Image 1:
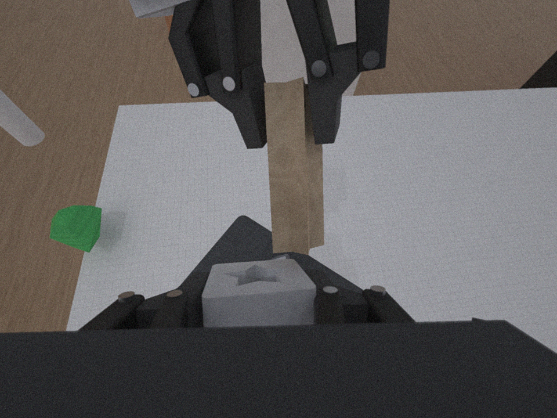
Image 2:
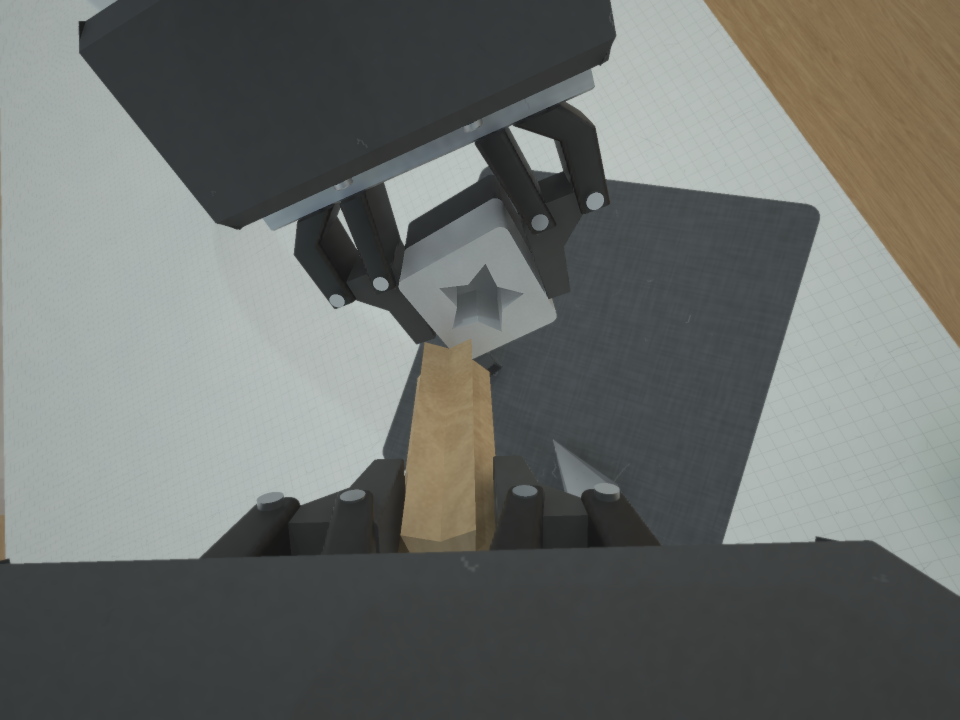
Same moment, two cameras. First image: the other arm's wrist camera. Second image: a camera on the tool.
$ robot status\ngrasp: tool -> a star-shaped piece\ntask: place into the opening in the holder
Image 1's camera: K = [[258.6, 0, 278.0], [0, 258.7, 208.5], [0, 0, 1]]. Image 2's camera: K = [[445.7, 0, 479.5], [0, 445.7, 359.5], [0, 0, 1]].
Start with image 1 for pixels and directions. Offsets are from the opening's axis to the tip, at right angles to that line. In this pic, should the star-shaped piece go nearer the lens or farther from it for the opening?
Nearer

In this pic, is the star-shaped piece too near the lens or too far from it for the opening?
Too far

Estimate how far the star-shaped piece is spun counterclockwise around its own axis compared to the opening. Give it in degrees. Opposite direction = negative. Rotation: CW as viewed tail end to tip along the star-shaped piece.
-25

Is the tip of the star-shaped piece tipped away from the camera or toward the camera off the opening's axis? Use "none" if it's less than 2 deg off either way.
Away

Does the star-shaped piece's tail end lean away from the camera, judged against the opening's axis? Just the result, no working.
No

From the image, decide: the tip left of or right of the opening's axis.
Right

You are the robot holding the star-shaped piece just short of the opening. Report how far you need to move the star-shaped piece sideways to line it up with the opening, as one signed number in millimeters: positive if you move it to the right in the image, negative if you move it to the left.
-16 mm

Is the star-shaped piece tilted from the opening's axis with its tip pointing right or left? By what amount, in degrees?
Right, 1 deg

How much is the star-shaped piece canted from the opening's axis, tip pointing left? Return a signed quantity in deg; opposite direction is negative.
-1

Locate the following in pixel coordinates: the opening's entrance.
(257,274)

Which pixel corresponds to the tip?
(295,246)

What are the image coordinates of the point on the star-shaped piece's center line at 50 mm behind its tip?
(291,128)

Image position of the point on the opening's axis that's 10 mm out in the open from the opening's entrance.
(256,248)

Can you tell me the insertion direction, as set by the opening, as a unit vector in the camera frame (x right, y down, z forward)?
[0.03, 1.00, 0.07]

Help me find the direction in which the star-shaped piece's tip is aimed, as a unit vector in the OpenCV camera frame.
[0.05, 0.99, 0.16]

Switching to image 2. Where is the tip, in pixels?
(452,365)

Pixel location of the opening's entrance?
(480,302)

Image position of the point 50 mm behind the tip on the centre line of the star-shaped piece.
(447,496)

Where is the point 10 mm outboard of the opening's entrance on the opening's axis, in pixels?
(482,322)

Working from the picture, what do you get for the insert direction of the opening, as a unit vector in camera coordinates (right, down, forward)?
[-0.05, -0.67, 0.74]

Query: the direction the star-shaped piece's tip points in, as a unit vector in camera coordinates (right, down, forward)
[-0.03, -0.60, 0.80]

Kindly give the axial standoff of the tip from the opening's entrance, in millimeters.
7 mm

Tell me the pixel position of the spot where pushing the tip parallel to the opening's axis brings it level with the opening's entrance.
(452,351)

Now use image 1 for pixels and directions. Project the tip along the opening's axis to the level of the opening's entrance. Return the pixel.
(296,262)

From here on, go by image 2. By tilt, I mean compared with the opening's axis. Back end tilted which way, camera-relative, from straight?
Toward the camera.

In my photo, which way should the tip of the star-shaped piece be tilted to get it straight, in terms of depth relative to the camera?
Toward the camera
